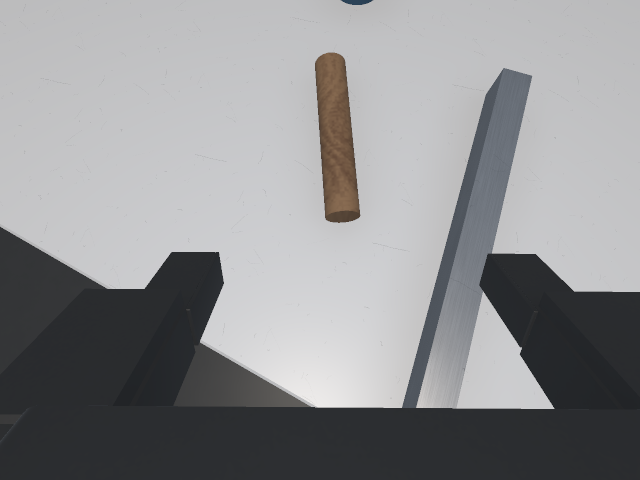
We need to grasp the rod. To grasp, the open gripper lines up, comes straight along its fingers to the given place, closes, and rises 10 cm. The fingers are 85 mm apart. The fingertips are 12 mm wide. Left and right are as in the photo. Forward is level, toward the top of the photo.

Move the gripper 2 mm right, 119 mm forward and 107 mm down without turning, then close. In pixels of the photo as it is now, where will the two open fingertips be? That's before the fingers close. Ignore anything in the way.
(278, 133) and (398, 133)

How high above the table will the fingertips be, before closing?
24 mm

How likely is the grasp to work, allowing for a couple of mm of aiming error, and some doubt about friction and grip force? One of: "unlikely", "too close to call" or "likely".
unlikely
